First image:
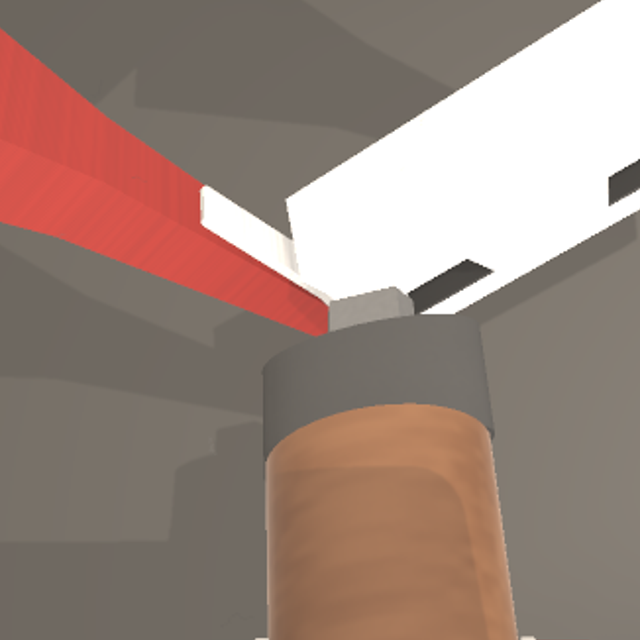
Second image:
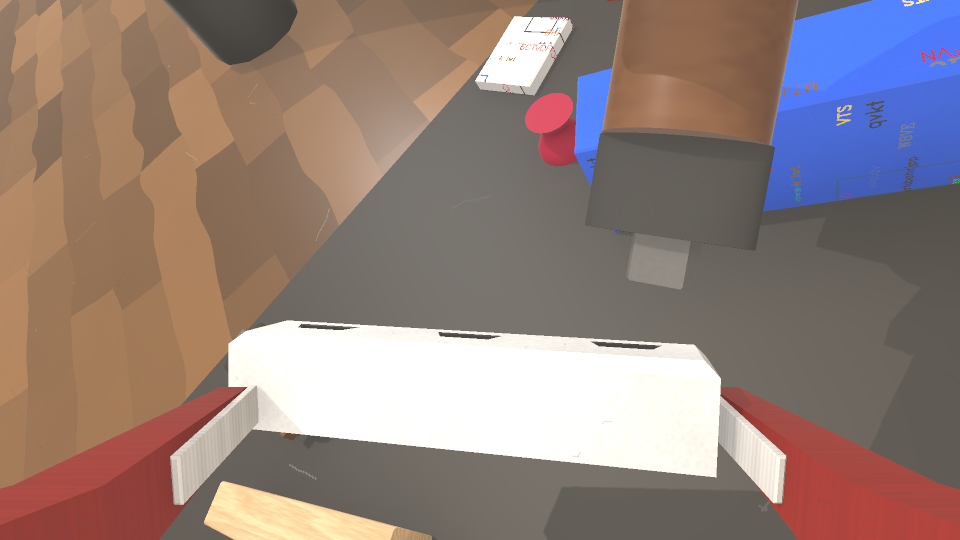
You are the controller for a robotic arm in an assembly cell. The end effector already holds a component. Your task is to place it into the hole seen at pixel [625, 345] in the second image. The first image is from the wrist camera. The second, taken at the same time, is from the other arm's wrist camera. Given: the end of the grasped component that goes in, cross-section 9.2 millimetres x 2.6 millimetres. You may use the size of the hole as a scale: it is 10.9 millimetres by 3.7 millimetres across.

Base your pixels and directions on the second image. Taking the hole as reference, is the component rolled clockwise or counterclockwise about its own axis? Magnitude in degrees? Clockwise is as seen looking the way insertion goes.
clockwise, 16 deg
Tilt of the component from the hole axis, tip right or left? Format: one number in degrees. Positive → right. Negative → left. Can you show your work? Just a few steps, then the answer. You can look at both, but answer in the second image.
Tip at [656, 284]
30 mm back along its center line: [697, 55]
If it were straight, that would be at [666, 54]
The difference has a component of 31.1 px right
At about 8.1 px/mm, that's 31.1 / 8.1 = 3.8 mm
Its back end leans asin(3.8 / 30) = 7° that way, so its tip points left
Final answer: -7
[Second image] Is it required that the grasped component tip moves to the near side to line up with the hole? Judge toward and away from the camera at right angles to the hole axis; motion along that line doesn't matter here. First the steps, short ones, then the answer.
The second image: tip at [656, 284], hole at [625, 345]
The first image: tip at [366, 300], hole at [445, 285]
Let g be the gap along the axis, d the offset away from the second image's camera, and s the offset to the right in the second image
s ≈ 4.0 mm
In the second image it looks 8.3 mm out along the axis: 0.98 g + 0.18 d = 8.3
In the first image it looks -0.8 mm out along the axis: 0.72 g + 0.66 d + 0.2 s = -0.8
Solving: g = 11.1 mm, d = -14.6 mm
Final answer: no
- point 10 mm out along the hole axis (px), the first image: [463, 348]
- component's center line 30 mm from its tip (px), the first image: [385, 561]
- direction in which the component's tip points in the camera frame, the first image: [-0.09, -0.83, 0.55]
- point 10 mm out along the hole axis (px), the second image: [627, 283]
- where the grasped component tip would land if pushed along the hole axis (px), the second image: [653, 366]
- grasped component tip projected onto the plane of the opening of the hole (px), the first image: [349, 227]
